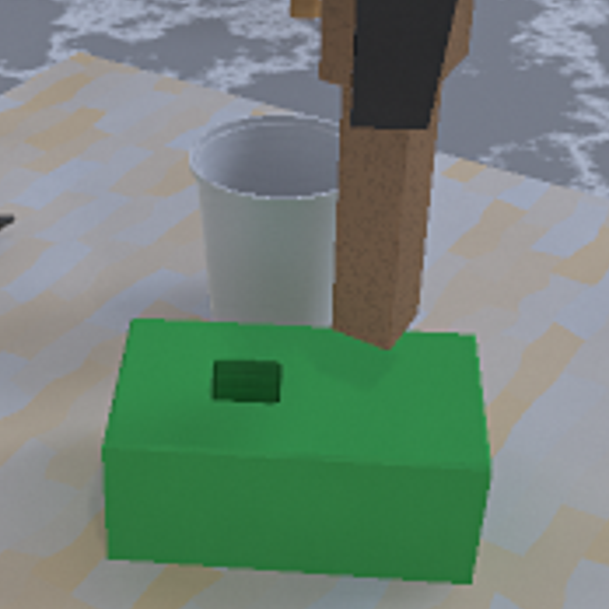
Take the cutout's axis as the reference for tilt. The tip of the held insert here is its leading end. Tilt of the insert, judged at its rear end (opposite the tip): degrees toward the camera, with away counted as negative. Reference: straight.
9°
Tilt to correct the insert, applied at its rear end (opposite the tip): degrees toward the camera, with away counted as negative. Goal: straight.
-9°
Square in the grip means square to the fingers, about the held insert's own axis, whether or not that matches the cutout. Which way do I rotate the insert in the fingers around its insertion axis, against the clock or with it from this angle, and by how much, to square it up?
Against the clock, 28°
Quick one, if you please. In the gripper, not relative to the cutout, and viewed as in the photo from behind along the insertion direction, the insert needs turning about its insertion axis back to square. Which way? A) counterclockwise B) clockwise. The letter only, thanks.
A
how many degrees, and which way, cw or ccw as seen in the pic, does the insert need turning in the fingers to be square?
28° ccw
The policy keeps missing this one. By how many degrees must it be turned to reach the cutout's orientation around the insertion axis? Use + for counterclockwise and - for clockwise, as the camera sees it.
28°
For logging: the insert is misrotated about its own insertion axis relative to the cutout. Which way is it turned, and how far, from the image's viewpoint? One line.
clockwise 28 degrees
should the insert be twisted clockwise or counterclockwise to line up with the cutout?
counterclockwise
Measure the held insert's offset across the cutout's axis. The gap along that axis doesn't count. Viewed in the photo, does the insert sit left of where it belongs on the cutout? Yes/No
No
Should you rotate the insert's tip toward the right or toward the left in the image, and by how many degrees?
Toward the left, 2°
